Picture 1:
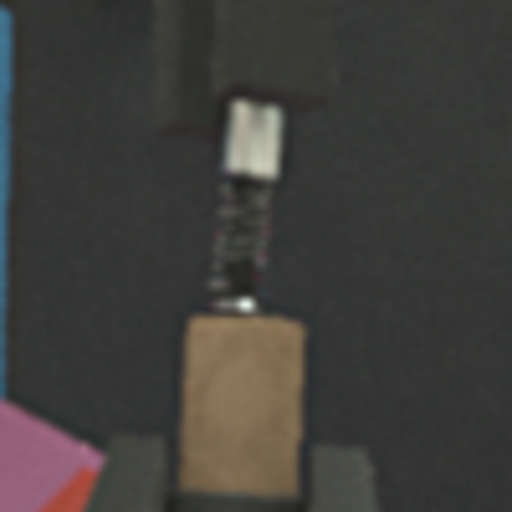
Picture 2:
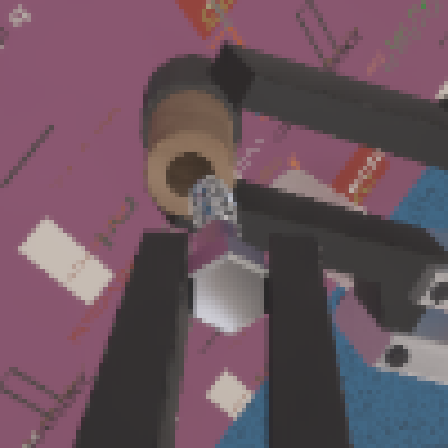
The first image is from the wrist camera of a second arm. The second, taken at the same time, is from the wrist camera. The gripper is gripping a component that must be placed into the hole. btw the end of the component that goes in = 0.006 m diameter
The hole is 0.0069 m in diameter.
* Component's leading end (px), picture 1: [236, 310]
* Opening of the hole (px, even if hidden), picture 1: [246, 323]
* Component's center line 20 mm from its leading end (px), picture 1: [253, 130]
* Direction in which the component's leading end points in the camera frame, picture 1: [-0.09, 0.99, -0.06]
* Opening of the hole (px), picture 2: [190, 175]
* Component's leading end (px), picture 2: [210, 195]
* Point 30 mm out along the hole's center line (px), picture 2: [187, 271]
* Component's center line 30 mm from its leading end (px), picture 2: [229, 292]
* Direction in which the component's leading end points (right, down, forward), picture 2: [-0.08, -0.30, 0.95]
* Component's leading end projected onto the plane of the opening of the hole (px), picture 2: [210, 192]
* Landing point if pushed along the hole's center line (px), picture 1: [235, 319]

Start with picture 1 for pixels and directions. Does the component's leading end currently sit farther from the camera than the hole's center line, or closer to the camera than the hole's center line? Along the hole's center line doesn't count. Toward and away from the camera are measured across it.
Closer

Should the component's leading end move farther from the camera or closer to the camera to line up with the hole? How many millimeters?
Farther, 3.7 mm

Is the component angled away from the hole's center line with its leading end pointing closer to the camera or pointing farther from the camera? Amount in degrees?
Farther, 3°

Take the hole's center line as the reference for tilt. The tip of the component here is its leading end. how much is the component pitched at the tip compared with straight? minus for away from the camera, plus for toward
-3°

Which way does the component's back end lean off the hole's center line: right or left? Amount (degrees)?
Right, 2°

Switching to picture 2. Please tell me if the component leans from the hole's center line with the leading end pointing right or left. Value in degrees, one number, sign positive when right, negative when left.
-4

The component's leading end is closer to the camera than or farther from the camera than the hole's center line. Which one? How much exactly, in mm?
Farther, 2.6 mm
